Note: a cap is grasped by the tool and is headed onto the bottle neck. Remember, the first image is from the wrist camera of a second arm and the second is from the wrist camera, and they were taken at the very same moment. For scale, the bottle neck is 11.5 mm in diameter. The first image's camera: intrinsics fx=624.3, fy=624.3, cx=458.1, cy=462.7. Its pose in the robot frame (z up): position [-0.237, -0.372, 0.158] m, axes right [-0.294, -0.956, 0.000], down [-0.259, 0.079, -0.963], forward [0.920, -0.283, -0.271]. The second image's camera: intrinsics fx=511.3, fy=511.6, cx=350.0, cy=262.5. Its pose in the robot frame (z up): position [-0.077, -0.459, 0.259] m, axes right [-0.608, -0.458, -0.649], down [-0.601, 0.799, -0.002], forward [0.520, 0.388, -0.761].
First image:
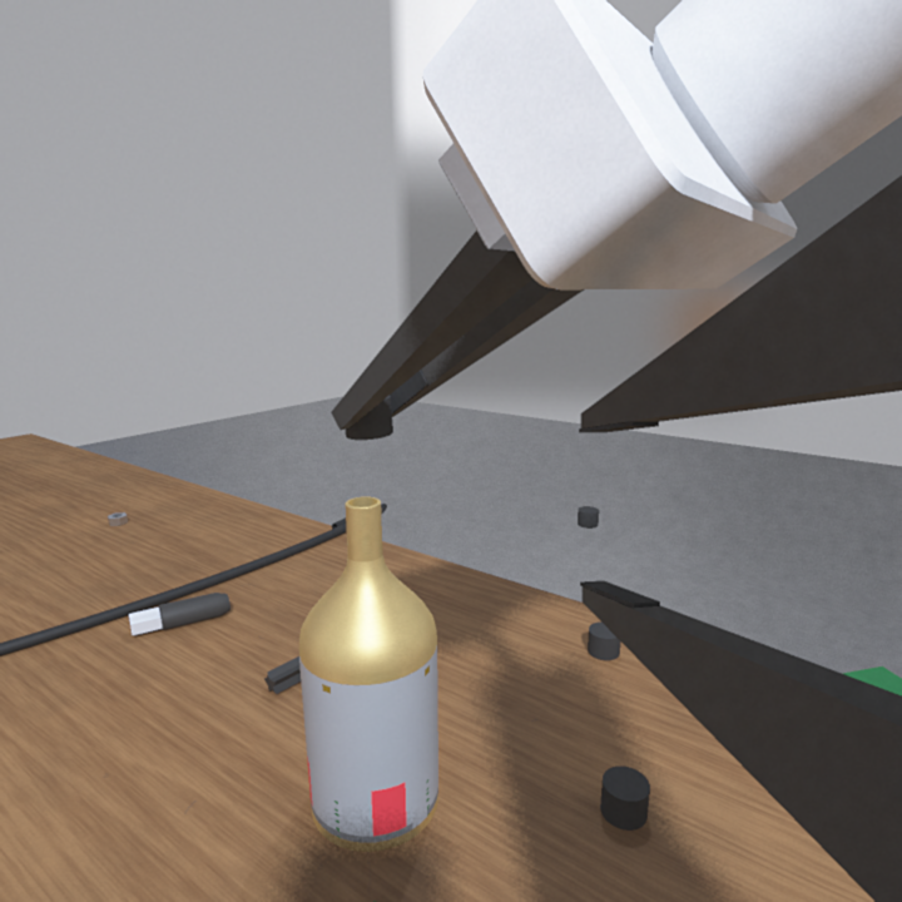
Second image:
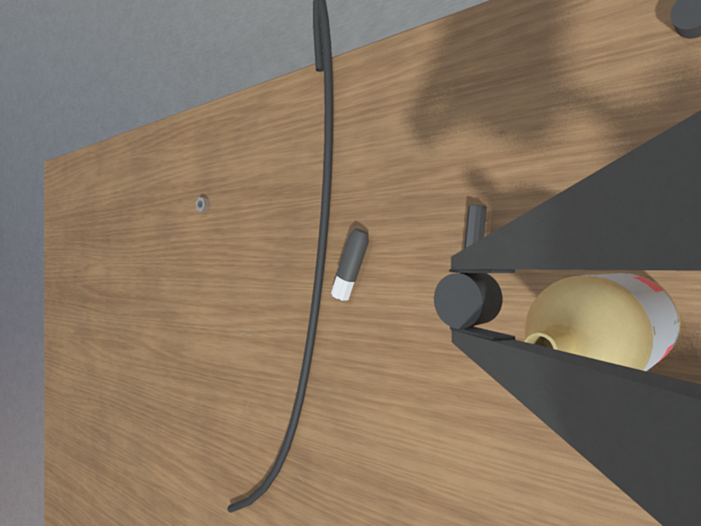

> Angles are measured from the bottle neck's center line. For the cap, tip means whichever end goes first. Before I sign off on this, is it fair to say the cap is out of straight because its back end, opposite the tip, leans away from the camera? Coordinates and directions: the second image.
Yes

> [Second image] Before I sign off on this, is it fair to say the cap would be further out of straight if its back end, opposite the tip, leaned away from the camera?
Yes

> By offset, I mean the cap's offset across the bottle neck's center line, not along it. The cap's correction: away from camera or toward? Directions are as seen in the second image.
Toward the camera.

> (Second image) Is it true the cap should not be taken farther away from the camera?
Yes

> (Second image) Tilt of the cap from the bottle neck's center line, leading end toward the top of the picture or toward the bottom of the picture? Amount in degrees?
Up, 1 degree
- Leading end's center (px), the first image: (369, 434)
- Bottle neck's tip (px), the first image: (363, 502)
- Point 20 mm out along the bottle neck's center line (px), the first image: (360, 442)
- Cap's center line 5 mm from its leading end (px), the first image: (368, 420)
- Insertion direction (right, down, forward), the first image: [0.00, 0.96, 0.27]
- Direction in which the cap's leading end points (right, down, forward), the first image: [0.06, 0.96, 0.27]
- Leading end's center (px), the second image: (478, 297)
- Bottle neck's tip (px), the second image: (539, 350)
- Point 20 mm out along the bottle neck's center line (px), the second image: (514, 358)
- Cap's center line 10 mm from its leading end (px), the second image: (462, 300)
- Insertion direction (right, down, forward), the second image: [0.65, 0.00, 0.76]
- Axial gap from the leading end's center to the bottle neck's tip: 17.5 mm
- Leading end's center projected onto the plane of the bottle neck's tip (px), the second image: (501, 295)
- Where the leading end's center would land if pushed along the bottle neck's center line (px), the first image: (371, 482)

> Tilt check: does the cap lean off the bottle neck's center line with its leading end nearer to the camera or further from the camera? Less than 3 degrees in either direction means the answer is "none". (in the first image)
none

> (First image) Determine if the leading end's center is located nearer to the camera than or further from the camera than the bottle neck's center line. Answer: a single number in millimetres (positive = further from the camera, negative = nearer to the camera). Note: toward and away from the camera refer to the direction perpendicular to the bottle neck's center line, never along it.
+21.6

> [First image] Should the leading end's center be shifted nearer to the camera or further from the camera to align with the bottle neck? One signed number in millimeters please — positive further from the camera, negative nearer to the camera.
-21.6
